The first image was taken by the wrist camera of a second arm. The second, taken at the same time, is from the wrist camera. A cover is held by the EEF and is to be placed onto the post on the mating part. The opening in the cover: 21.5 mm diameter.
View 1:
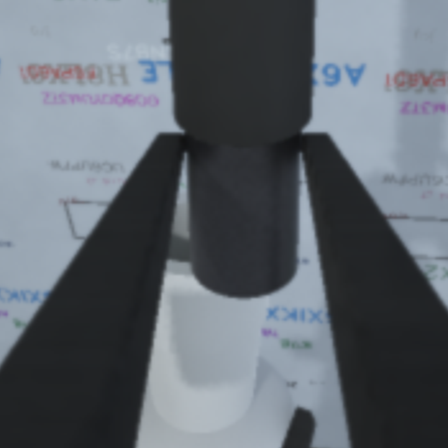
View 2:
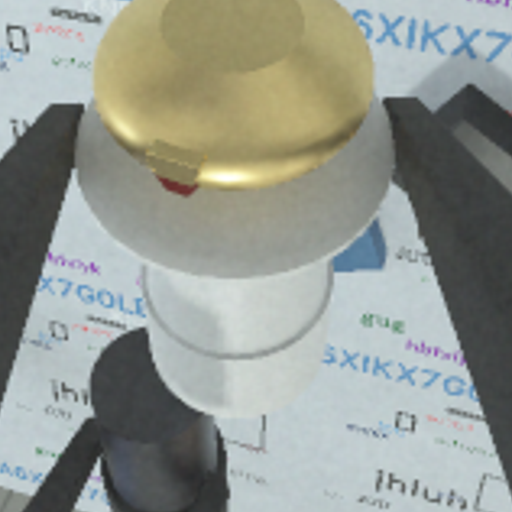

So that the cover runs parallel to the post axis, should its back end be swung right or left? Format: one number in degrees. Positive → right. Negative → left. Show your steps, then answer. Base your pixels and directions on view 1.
Leading end at [196, 229]
50 mm back along its center line: [203, 406]
If it were straight, that would be at [203, 406]
The difference has a component of 0.0 px right
At about 4.3 px/mm, that's 0.0 / 4.3 = 0.0 mm
Its back end leans asin(0.0 / 50) = 0° that way
Answer: 0
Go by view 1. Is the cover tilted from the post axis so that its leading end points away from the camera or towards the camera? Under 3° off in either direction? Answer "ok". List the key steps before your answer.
Leading end at [196, 229]
50 mm back along its center line: [203, 406]
If it were straight, that would be at [203, 406]
The difference has a component of 0.0 px away from the camera
At about 3.48 px/mm, that's 0.0 / 3.48 = 0.0 mm
Its back end leans asin(0.0 / 50) = 0° that way
Answer: ok
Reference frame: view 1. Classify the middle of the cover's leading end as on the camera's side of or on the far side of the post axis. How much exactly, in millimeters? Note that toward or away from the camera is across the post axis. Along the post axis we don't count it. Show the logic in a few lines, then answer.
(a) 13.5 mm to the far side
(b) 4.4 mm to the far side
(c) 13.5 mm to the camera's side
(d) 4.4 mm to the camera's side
View 1: leading end at [196, 229], post at [244, 262]
View 2: leading end at [238, 333], post at [150, 381]
Let g be the gap along the axis, d the offset away from view 1's camera, and s the offset to the right in view 1
s ≈ -9.2 mm
In view 1 it looks -6.6 mm out along the axis: 0.79 g - 0.62 d - 0.02 s = -6.6
In view 2 it looks 4.7 mm out along the axis: 0.44 g + 0.68 d + 0.58 s = 4.7
Solving: g = 2.0 mm, d = 13.5 mm
Answer: a
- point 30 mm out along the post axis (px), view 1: [245, 380]
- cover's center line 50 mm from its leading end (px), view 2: [234, 144]
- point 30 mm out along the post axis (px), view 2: [134, 285]
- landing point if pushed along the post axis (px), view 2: [238, 338]
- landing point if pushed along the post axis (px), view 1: [196, 222]
